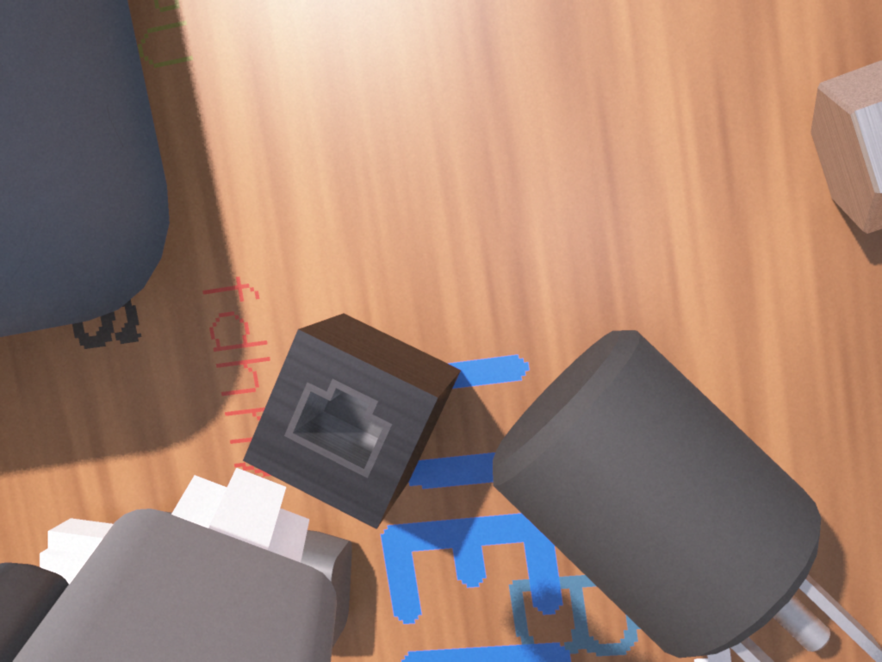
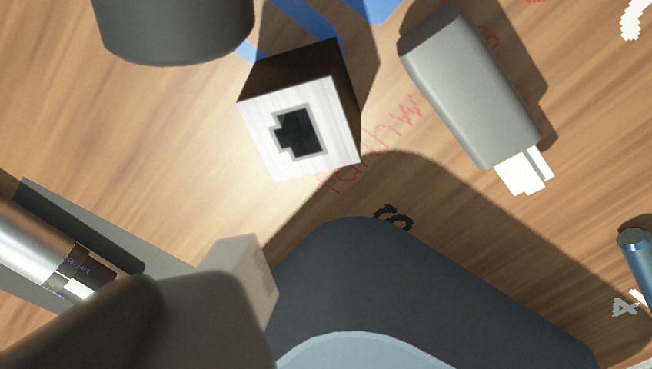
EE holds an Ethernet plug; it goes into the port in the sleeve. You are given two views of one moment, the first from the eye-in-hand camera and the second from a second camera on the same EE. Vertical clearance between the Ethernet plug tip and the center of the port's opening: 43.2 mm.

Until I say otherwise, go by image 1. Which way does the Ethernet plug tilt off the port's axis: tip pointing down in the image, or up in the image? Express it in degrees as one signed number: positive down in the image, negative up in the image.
-5
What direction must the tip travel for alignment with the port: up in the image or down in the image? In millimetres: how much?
Down, 1 mm
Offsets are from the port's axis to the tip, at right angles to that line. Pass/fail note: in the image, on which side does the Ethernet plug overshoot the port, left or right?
Right
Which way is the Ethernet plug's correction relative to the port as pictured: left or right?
Left
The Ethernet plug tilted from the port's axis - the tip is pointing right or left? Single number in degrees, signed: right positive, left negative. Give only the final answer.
-14
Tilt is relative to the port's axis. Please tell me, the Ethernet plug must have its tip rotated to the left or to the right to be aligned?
To the right.
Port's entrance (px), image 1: (337, 430)
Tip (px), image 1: (240, 526)
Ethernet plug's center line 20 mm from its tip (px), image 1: (192, 650)
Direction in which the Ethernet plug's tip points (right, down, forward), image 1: [-0.07, -0.21, 0.97]
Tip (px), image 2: (248, 266)
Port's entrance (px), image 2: (300, 133)
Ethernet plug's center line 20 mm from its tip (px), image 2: (198, 358)
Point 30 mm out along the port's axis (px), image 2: (282, 219)
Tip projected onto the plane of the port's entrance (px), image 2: (285, 127)
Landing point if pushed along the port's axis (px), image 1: (359, 421)
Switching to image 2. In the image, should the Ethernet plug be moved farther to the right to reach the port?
Yes
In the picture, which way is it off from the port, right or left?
left
